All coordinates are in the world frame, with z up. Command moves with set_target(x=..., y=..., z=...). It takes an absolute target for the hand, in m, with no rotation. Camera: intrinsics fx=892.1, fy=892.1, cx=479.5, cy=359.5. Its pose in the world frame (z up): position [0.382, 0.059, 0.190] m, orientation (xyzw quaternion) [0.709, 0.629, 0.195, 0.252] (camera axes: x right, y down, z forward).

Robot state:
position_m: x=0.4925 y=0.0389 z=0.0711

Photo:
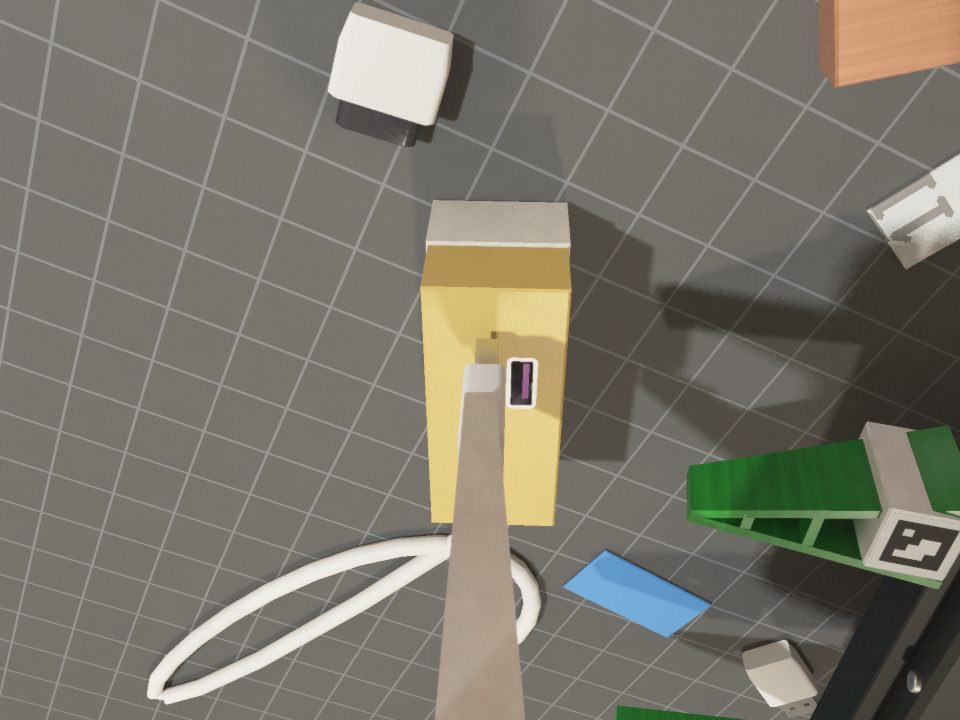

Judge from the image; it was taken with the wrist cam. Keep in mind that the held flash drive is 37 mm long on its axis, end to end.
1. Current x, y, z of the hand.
x=0.4925 y=0.0389 z=0.0711
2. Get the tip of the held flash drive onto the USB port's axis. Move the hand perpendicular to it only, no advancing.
set_target(x=0.5027, y=0.0450, z=0.0711)
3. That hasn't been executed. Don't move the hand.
set_target(x=0.4925, y=0.0389, z=0.0711)
